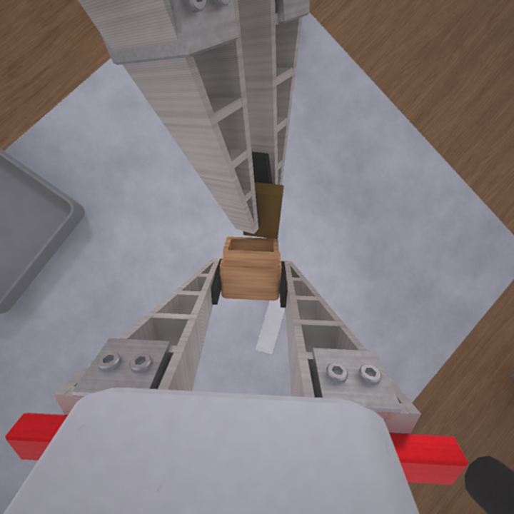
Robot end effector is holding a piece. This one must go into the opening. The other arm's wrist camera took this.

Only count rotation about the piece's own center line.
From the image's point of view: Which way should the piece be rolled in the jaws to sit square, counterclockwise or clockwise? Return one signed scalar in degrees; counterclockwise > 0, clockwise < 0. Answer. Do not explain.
-22.8
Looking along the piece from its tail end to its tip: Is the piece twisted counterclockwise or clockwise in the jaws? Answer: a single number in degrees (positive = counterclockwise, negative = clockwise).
22.8
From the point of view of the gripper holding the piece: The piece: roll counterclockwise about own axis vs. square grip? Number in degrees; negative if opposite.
22.8
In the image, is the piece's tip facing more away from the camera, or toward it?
Away
